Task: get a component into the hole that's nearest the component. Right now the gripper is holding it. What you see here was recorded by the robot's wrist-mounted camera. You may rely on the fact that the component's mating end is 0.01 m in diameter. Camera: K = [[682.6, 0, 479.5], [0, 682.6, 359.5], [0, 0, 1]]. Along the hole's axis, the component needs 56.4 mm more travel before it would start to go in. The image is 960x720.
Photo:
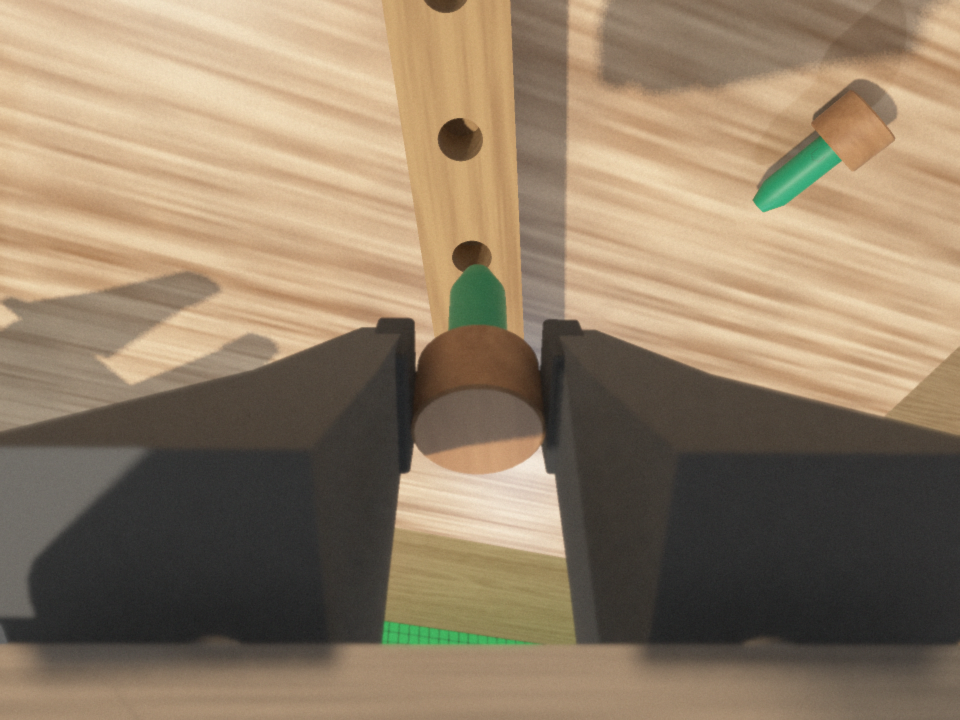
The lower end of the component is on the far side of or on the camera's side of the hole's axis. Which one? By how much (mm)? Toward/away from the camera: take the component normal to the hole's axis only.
Far side, 1 mm
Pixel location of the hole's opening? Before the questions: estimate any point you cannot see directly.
(460, 140)
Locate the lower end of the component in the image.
(477, 276)
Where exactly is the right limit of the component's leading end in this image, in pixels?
(492, 276)
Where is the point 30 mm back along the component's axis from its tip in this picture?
(478, 390)
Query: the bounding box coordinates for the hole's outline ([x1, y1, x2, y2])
[437, 117, 483, 161]
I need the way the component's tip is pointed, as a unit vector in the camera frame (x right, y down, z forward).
[-0.01, -0.67, 0.74]
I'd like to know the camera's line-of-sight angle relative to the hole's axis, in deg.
25°
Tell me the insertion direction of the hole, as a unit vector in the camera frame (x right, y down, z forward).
[-0.01, -0.67, 0.74]
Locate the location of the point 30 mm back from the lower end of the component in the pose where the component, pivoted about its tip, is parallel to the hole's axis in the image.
(478, 390)
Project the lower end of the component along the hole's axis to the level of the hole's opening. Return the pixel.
(476, 142)
